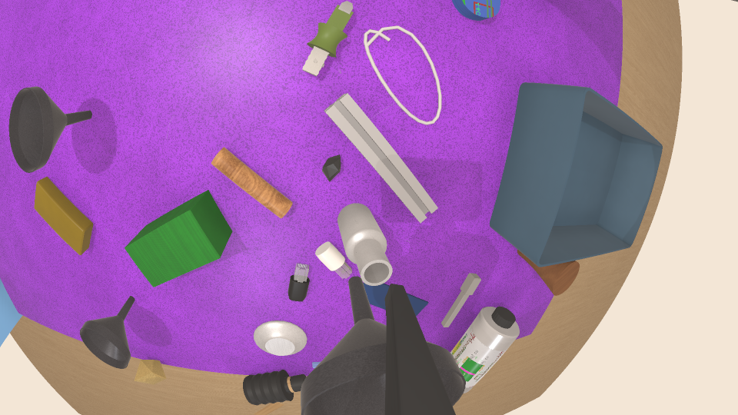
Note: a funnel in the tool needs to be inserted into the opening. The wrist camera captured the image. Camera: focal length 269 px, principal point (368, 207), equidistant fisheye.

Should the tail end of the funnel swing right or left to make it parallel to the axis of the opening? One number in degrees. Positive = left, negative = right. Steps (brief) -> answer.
Tip at (355, 281)
50 mm back along its center line: (371, 350)
If it were straight, that would be at (376, 351)
The difference has a component of 4.1 px left
At about 2.33 px/mm, that's 4.1 / 2.33 = 1.8 mm
Its tail end leans asin(1.8 / 50) = 2° that way, so its tip points right
=> -2

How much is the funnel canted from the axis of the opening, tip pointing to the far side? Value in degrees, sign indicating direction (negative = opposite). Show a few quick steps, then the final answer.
Tip at (355, 281)
50 mm back along its center line: (371, 350)
If it were straight, that would be at (376, 351)
The difference has a component of 2.4 px to the near side
At about 1.29 px/mm, that's 2.4 / 1.29 = 1.9 mm
Its tail end leans asin(1.9 / 50) = 2° that way, so its tip points to the far side
=> 2

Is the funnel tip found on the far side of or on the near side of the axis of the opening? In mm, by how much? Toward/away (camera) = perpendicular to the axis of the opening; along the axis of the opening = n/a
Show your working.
Tip at (355, 281), opening at (376, 273)
Gap along the axis ≈ 10.2 mm
Pushed straight in, it lands at (352, 271)
Its miss has a component of 9.7 px to the near side
Scale that way ≈ 1.27 px/mm
Offset = 9.7 / 1.27 = 7.6 mm
=> Near side, 7.6 mm

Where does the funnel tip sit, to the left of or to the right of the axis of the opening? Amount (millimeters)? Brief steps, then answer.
Tip at (355, 281), opening at (376, 273)
Gap along the axis ≈ 10.2 mm
Pushed straight in, it lands at (352, 271)
Its miss has a component of 22.4 px left
Scale that way ≈ 1.64 px/mm
Offset = 22.4 / 1.64 = 13.7 mm
=> Left, 13.7 mm
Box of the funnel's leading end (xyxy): [348, 276, 362, 287]
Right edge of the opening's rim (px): (388, 268)
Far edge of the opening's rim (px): (379, 282)
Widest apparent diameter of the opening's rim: 26 px
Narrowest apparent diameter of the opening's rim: 20 px
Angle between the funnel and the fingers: 10 degrees
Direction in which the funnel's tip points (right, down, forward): [-0.17, -0.37, 0.91]
